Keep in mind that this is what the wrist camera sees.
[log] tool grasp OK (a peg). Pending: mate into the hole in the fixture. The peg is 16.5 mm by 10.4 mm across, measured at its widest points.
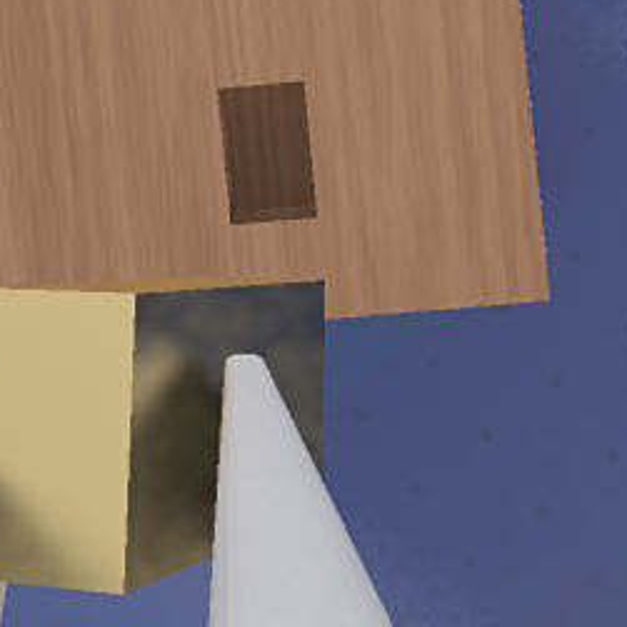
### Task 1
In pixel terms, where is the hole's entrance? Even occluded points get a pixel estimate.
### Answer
(267,153)
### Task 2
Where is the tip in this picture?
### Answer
(260,391)
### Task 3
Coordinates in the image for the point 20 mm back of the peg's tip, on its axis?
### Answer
(147,415)
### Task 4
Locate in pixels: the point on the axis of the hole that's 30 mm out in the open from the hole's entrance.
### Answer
(253,219)
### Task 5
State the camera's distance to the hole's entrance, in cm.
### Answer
23.1 cm
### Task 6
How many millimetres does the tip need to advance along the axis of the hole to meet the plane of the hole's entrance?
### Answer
Unclear from nearly end-on: probably 75 to 99 mm. A look from the side would help.
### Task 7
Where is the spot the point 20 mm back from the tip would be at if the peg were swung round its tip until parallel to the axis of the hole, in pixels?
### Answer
(244,504)
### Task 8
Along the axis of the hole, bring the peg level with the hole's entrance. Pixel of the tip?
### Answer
(298,136)
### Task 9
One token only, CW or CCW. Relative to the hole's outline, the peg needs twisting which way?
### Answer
CCW
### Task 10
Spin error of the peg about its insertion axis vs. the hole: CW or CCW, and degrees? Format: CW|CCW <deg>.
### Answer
CW 3
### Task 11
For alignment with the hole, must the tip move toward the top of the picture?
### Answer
no
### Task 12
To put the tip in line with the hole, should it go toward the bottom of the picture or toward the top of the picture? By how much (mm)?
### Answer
down, 2.2 mm
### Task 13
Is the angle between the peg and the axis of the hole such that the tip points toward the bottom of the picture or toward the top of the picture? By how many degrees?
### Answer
down, 15°
